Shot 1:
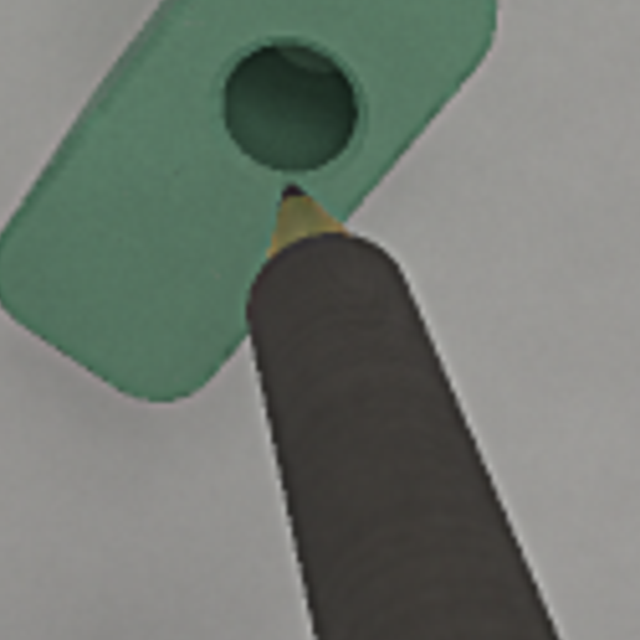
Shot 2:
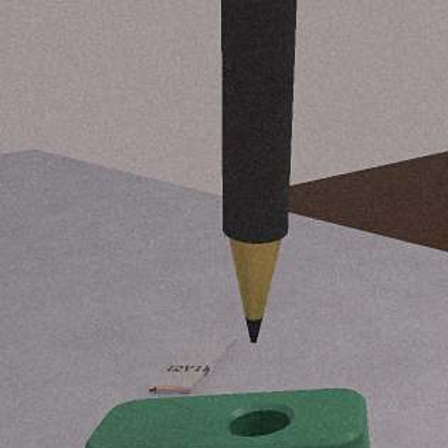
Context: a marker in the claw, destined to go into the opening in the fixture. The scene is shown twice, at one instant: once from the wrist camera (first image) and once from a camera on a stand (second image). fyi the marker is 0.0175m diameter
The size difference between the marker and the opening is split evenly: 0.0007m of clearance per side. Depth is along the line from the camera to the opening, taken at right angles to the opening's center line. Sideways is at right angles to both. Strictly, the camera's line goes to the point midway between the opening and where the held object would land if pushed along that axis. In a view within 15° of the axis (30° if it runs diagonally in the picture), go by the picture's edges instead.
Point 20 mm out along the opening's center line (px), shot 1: (268, 169)
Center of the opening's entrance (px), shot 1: (288, 113)
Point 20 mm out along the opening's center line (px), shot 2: (250, 358)
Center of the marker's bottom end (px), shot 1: (290, 188)
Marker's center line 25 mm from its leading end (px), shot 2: (254, 264)
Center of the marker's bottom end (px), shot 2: (253, 341)
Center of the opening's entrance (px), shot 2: (258, 419)
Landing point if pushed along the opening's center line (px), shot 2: (264, 422)
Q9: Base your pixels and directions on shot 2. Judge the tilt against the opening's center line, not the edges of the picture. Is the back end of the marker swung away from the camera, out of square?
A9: No
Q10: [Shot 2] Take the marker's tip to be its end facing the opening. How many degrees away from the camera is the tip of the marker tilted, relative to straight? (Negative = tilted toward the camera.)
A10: 11.6°
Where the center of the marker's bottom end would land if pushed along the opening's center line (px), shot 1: (314, 113)
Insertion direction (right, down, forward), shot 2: [0.10, 0.93, 0.35]
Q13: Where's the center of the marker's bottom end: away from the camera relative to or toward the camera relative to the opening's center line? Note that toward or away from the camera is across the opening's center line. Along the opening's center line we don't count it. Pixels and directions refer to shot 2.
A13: Toward
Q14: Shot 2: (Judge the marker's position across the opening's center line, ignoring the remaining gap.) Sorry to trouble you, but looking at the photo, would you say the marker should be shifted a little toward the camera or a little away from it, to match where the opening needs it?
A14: away
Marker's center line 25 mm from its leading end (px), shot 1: (316, 269)
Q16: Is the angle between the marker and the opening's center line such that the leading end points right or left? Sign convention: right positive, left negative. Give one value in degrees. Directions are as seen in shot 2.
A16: -7.5
